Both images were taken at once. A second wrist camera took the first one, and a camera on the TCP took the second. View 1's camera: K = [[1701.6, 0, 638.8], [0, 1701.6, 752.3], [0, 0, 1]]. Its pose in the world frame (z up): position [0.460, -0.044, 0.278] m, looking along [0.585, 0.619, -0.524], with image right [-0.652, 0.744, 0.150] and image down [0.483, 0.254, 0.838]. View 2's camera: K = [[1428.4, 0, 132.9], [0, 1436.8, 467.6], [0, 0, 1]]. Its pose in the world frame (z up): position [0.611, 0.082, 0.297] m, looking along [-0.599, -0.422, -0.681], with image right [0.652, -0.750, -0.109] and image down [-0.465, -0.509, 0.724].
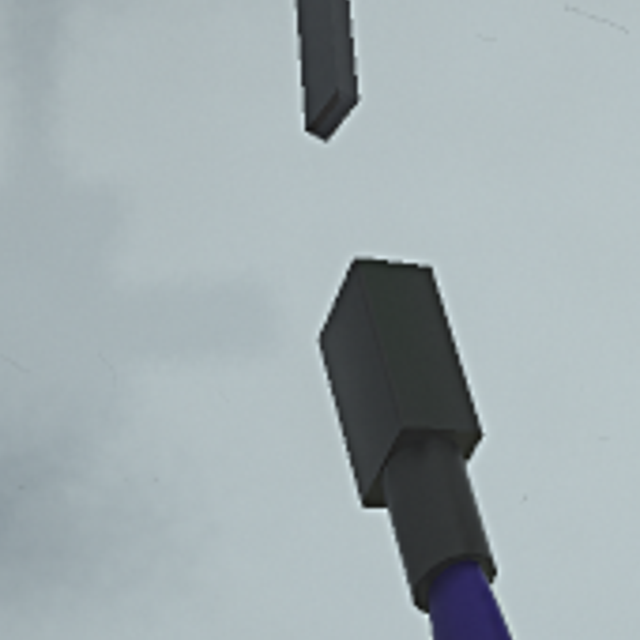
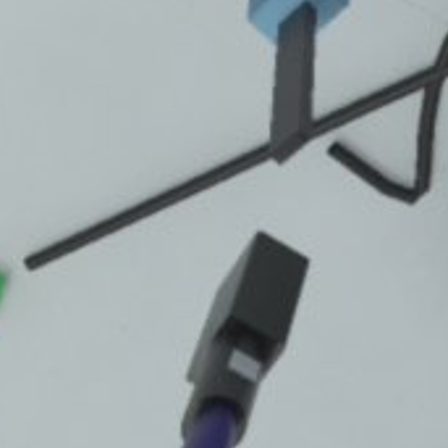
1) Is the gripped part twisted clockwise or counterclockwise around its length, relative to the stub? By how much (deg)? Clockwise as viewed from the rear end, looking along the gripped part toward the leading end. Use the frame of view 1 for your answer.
15° counterclockwise
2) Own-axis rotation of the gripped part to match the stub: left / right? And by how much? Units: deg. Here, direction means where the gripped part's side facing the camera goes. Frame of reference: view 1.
15° right
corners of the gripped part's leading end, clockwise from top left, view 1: (353, 253), (433, 263), (392, 347), (315, 340)
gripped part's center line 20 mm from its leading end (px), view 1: (431, 503)
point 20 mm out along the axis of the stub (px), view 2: (283, 254)
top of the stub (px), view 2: (289, 150)
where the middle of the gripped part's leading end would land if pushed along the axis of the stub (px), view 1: (355, 114)
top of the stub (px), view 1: (332, 120)
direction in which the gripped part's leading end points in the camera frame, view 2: [0.24, -0.63, 0.74]
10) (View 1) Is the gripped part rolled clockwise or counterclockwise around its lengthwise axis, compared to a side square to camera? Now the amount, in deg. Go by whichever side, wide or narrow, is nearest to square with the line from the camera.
30° clockwise
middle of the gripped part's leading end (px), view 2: (263, 274)
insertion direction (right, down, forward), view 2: [0.11, -0.72, 0.68]
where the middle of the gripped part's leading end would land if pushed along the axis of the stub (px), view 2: (272, 151)
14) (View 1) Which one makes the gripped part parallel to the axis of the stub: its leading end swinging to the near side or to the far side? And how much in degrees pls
6° to the far side
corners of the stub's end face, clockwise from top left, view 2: (273, 158), (298, 137), (305, 143), (280, 163)
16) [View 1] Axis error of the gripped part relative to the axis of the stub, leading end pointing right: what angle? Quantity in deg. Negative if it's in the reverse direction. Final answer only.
-8
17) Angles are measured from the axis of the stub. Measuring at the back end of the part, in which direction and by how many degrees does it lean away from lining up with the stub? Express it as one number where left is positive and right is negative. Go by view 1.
-8°
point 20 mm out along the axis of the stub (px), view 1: (346, 278)
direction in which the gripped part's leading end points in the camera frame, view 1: [-0.28, -0.87, 0.41]
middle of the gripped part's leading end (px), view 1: (373, 302)
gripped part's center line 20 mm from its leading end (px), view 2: (228, 381)
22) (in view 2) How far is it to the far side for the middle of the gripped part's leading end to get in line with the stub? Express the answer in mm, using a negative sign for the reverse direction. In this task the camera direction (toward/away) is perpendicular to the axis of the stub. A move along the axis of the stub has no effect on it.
-0.3
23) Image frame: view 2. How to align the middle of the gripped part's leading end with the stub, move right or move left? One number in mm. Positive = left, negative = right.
-2.0
